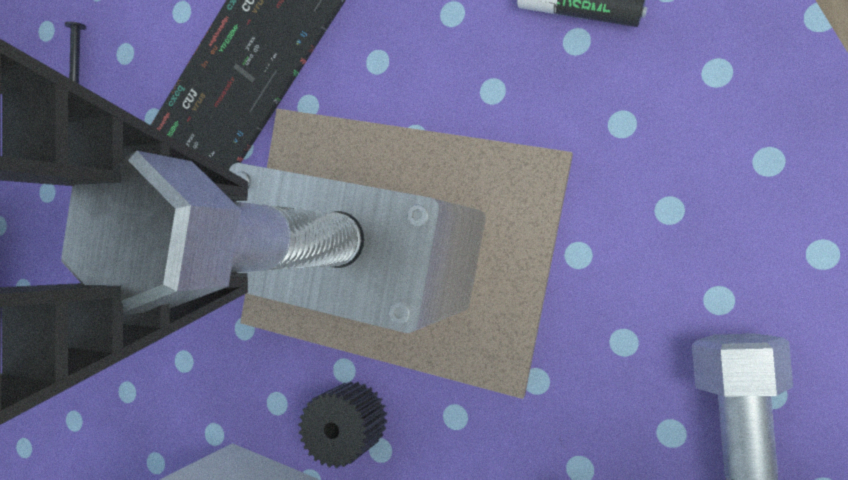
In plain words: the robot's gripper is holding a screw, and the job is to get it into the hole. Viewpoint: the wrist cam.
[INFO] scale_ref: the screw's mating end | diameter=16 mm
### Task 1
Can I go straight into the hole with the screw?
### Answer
Yes. It's lined up and straight, so guide it straight in.
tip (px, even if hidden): x=337, y=239
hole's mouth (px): x=337, y=239
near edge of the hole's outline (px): x=364, y=240
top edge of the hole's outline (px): x=338, y=210
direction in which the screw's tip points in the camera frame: [0.30, 0.00, 0.95]
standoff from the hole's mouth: 0.2 mm
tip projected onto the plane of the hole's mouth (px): x=337, y=239
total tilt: 0°
